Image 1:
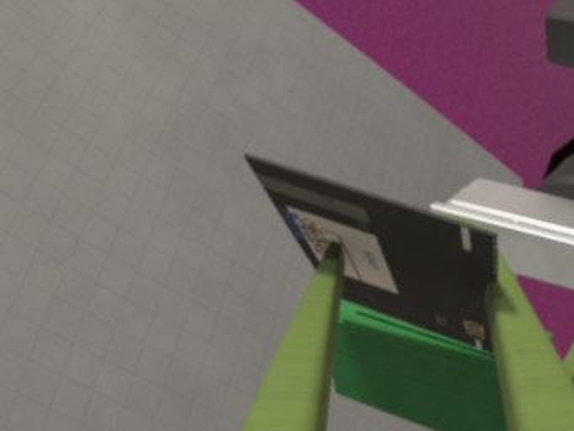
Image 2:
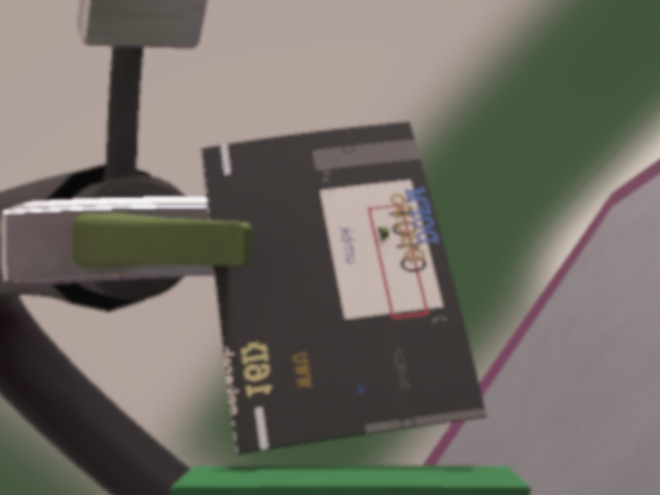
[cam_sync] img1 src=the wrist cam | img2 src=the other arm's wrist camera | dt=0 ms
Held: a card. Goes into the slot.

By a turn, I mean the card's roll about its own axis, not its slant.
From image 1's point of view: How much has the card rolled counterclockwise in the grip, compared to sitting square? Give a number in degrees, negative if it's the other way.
-23.7
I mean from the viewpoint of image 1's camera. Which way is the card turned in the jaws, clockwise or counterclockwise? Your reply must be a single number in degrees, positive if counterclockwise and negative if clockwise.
-23.7
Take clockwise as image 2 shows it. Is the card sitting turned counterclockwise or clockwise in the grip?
counterclockwise
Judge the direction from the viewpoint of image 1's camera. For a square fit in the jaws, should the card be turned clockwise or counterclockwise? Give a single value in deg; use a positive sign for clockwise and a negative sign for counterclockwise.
-23.7
